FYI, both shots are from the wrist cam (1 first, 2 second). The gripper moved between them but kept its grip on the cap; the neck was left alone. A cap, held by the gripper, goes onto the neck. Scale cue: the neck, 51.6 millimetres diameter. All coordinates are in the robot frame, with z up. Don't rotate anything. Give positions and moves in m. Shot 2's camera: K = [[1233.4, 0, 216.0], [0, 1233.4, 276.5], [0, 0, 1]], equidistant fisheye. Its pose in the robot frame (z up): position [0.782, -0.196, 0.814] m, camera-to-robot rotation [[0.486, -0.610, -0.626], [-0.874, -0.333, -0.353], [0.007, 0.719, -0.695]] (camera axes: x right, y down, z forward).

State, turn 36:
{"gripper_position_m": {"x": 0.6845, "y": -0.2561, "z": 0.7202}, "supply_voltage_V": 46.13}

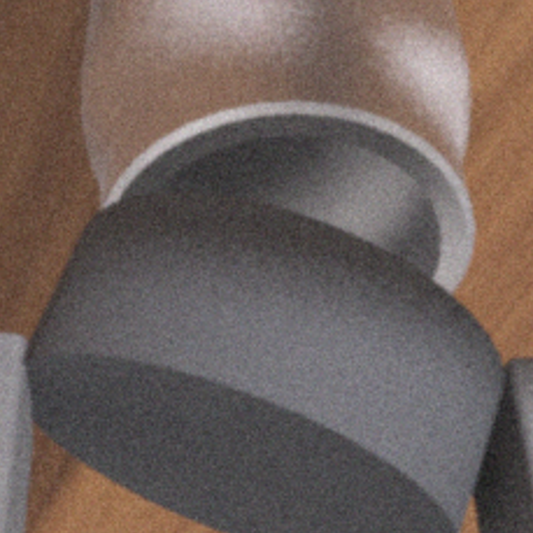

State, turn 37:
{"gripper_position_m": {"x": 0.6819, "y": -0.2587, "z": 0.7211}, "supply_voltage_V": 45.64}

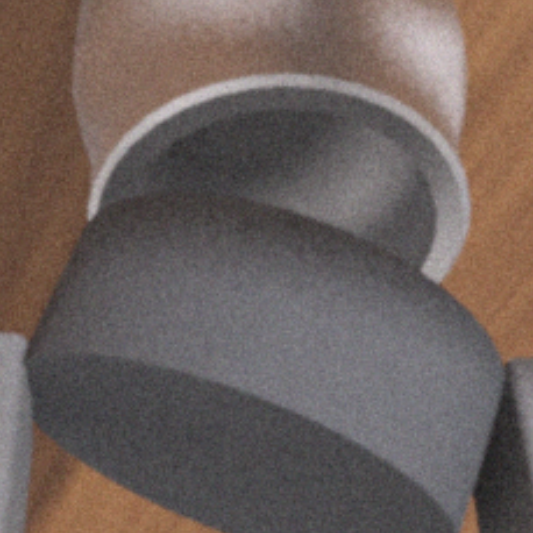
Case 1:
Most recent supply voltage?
45.64 V
